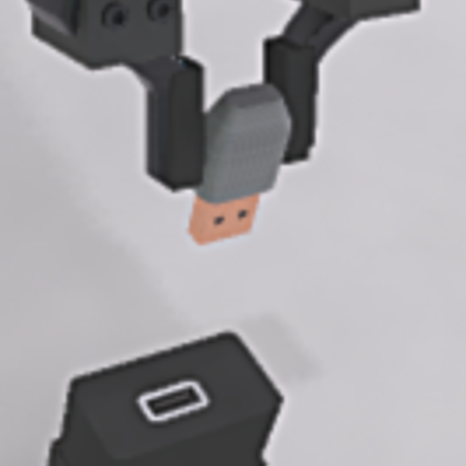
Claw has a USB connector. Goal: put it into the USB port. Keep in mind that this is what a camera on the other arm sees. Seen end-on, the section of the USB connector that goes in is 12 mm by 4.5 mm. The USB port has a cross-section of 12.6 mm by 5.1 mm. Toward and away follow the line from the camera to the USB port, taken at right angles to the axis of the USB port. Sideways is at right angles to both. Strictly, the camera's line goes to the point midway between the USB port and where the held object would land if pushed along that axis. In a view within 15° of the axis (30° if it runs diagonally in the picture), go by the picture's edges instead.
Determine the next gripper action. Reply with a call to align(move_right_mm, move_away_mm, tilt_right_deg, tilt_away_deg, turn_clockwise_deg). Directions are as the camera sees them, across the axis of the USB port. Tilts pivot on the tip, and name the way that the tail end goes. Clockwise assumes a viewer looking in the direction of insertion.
align(0.0, 0.0, 0, 0, 0)
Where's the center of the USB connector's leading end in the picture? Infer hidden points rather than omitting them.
(218, 232)
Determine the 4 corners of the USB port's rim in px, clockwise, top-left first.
(143, 400), (192, 385), (203, 401), (154, 417)
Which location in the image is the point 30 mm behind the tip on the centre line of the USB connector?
(250, 105)
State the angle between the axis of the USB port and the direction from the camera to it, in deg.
41 degrees
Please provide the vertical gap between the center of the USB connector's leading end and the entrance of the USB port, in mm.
50.4 mm
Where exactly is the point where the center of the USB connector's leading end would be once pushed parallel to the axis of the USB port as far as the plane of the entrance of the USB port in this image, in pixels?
(173, 401)
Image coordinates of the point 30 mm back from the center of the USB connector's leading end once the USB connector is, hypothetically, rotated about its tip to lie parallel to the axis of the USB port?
(250, 105)
